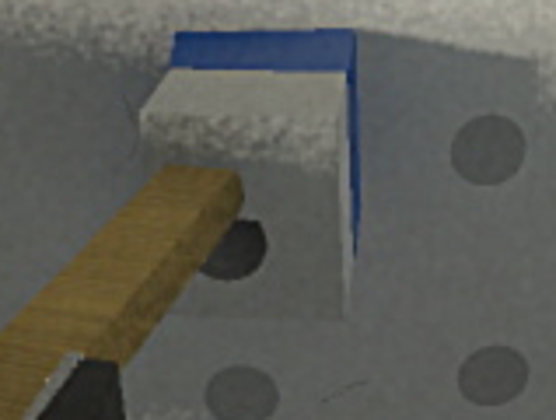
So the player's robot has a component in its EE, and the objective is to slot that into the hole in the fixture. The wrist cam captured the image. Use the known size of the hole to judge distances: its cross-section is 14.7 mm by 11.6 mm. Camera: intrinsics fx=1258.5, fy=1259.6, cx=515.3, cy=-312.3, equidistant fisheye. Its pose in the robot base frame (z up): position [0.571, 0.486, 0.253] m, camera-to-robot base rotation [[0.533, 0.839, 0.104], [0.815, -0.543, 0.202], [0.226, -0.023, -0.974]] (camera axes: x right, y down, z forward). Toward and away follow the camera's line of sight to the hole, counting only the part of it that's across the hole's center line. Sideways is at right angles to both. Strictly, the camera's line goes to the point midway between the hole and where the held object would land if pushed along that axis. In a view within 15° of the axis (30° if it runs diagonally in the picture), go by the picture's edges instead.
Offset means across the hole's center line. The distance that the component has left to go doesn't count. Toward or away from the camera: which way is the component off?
Toward the camera

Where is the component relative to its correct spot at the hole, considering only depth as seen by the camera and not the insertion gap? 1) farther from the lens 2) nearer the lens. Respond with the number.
2

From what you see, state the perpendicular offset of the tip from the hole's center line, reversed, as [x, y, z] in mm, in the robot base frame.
[11.1, -5.3, 0.3]

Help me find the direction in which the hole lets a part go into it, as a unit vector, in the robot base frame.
[0.08, 0.13, -0.99]

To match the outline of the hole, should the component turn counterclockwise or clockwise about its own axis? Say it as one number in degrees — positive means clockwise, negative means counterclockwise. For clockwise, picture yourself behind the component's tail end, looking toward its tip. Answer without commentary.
0

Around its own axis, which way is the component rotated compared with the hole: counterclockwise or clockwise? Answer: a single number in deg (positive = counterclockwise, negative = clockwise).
0

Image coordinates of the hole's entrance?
[223, 242]

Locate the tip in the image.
[201, 190]

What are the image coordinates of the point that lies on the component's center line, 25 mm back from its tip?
[149, 251]

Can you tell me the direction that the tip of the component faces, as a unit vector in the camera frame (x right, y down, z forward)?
[0.06, 0.02, 1.00]

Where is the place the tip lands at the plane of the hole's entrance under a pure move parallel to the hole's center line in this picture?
[208, 174]
